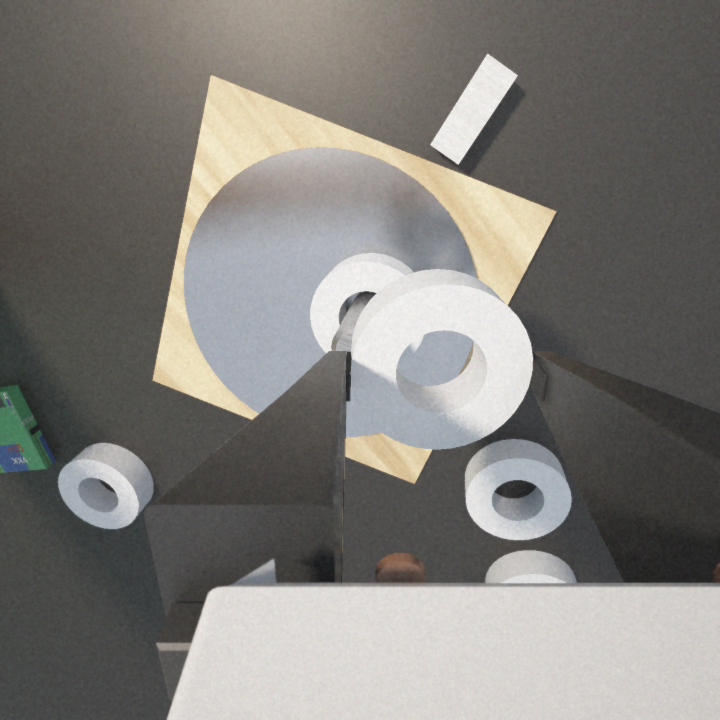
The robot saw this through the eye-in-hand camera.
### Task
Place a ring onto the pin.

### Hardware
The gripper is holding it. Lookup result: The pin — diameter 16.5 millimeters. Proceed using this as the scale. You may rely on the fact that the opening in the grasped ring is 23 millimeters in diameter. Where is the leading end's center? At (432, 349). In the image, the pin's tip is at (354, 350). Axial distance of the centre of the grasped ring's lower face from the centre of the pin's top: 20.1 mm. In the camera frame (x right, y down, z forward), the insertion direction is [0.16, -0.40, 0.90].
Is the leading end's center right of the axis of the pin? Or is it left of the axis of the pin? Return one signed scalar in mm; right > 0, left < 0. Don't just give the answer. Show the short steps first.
Leading end at (432, 349), pin at (354, 350)
Gap along the axis ≈ 20.1 mm
Pushed straight on, it lands at (433, 325)
Its miss has a component of 71.0 px right
Scale that way ≈ 3.08 px/mm
Offset = 71.0 / 3.08 = 23.1 mm
Final answer: 23.1
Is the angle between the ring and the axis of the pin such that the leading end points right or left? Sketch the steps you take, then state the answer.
Leading end at (432, 349)
10 mm back along its center line: (437, 363)
If it were straight, that would be at (431, 363)
The difference has a component of 5.9 px right
At about 3.84 px/mm, that's 5.9 / 3.84 = 1.5 mm
Its rear end leans asin(1.5 / 10) = 9° that way, so its leading end points left
Final answer: Left
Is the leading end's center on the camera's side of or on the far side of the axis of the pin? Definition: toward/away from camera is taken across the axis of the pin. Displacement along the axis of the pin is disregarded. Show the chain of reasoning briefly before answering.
Leading end at (432, 349), pin at (354, 350)
Gap along the axis ≈ 20.1 mm
Pushed straight on, it lands at (433, 325)
Its miss has a component of 44.1 px towards the camera
Scale that way ≈ 2.86 px/mm
Offset = 44.1 / 2.86 = 15.4 mm
Final answer: Camera's side
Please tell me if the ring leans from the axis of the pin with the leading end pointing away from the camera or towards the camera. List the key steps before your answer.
Leading end at (432, 349)
10 mm back along its center line: (437, 363)
If it were straight, that would be at (431, 363)
The difference has a component of 1.3 px towards the camera
At about 3.5 px/mm, that's 1.3 / 3.5 = 0.4 mm
Its rear end leans asin(0.4 / 10) = 2° that way, so its leading end points away from the camera
Final answer: Away
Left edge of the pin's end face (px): (336, 346)
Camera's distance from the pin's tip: 16.6 cm
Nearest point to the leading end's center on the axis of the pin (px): (343, 376)
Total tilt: 9°
